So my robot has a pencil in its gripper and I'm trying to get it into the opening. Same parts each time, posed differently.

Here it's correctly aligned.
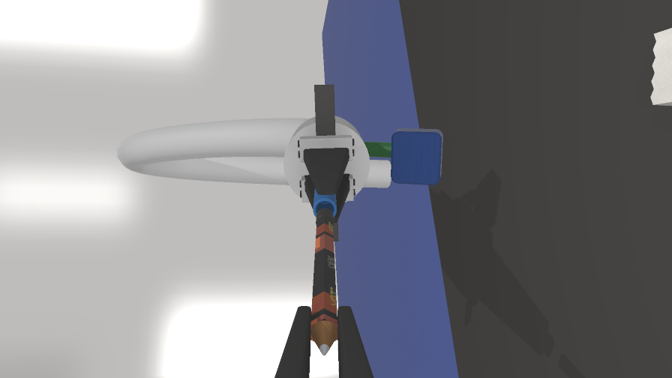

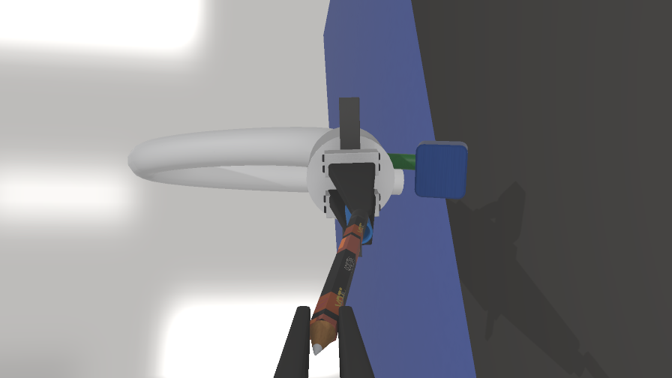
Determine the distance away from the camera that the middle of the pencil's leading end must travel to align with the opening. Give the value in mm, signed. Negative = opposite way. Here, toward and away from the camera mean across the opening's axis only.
+8.6
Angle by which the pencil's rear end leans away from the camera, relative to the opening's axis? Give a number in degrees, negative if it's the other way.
-2
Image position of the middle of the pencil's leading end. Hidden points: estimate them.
(360, 216)

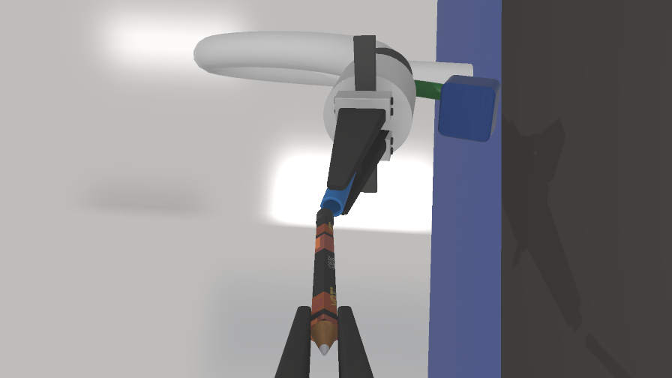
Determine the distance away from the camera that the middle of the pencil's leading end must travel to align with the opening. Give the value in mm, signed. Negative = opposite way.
+2.8
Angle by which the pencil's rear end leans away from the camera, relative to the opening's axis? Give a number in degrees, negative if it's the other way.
-20
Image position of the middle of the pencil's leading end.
(324, 215)

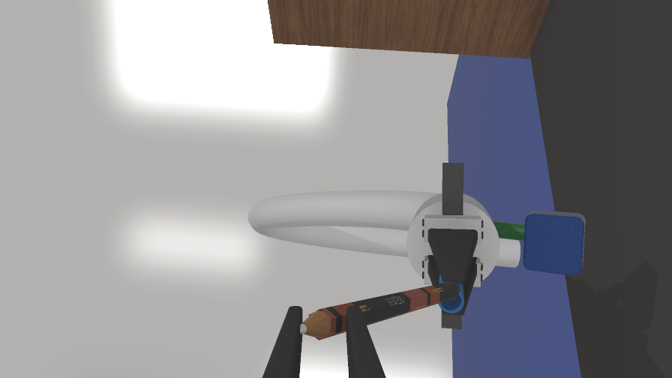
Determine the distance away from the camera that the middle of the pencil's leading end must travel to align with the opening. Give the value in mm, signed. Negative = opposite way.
+6.6
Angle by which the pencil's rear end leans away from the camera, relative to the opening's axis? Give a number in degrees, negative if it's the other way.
-12
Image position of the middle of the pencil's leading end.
(451, 290)

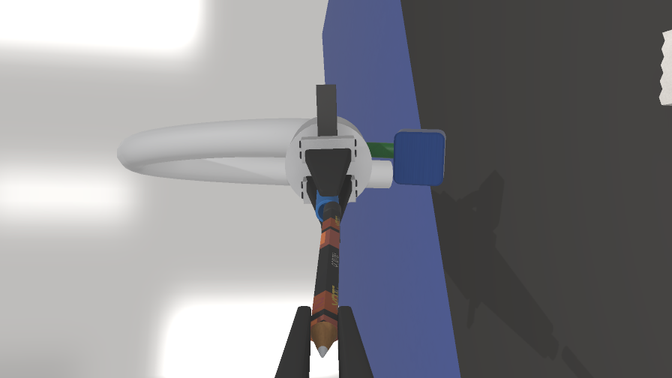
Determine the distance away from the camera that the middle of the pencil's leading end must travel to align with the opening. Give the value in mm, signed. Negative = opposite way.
+3.5
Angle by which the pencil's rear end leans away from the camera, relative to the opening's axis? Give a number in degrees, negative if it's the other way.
+2
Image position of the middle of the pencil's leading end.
(332, 208)

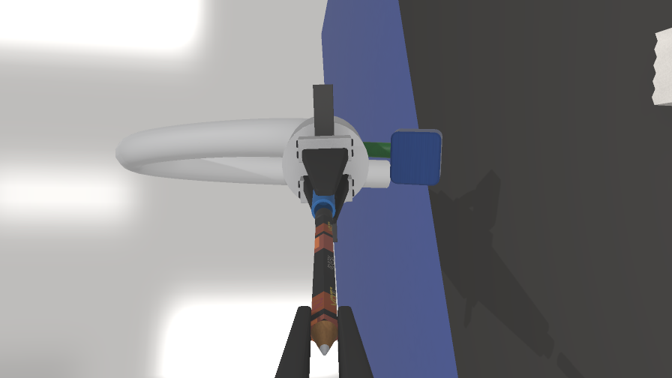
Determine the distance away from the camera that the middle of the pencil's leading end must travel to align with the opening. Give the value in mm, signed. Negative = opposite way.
+0.1
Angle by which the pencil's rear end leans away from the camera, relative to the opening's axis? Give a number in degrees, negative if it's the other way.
0
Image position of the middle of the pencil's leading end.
(323, 215)

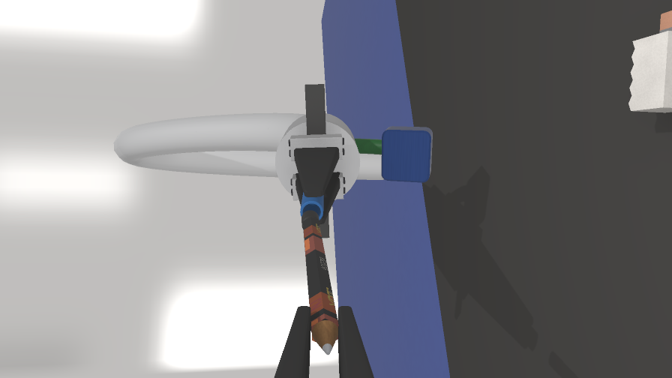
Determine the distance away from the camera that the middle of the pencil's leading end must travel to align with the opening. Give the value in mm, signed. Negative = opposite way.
+2.7
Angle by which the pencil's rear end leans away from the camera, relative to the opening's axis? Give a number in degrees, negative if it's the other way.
-2
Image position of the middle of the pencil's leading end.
(310, 218)

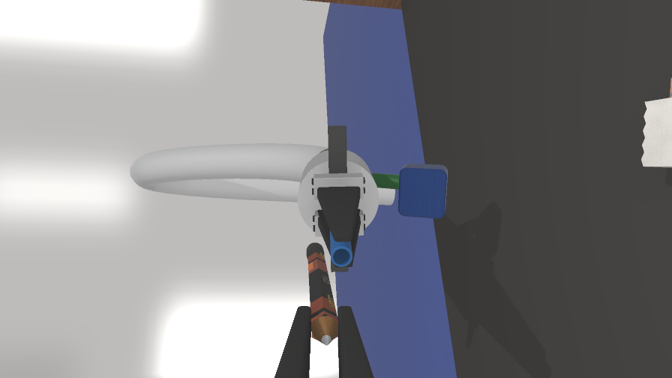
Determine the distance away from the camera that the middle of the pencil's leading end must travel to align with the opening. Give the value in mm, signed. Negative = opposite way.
+14.7
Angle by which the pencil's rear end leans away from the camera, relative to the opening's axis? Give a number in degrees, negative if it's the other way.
-10
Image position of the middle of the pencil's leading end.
(314, 250)
